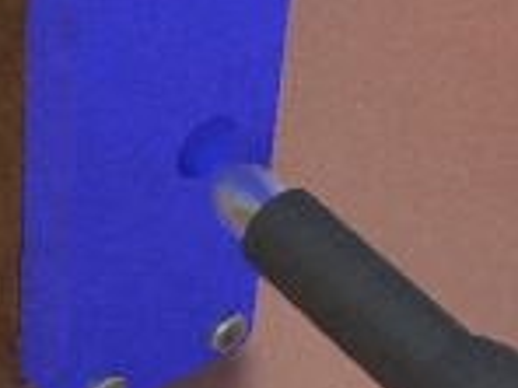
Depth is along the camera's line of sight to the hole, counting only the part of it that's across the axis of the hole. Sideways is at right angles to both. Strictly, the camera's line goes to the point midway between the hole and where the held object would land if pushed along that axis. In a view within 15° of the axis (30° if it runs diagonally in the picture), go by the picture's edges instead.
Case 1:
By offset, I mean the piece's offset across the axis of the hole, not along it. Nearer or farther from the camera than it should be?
nearer
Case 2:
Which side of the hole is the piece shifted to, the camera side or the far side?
The camera side, 11.2 mm.
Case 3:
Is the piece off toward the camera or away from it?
toward
